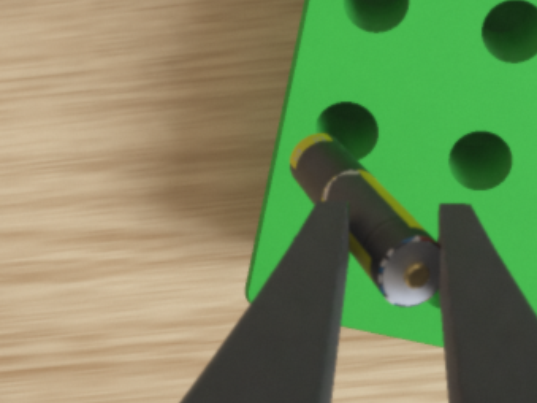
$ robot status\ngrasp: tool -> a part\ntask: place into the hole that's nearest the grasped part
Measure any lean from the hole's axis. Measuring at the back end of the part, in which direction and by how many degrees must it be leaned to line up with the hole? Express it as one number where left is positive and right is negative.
+22.5°
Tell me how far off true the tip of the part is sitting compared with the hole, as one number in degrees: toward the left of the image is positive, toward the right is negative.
22.5°
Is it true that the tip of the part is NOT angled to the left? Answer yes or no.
no
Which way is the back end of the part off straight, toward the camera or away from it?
Toward the camera, by 5.1°.
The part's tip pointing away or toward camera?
away
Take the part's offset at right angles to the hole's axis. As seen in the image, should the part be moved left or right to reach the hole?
Right
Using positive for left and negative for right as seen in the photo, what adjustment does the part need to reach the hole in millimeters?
-4.5 mm
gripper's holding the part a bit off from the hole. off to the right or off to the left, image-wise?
to the left
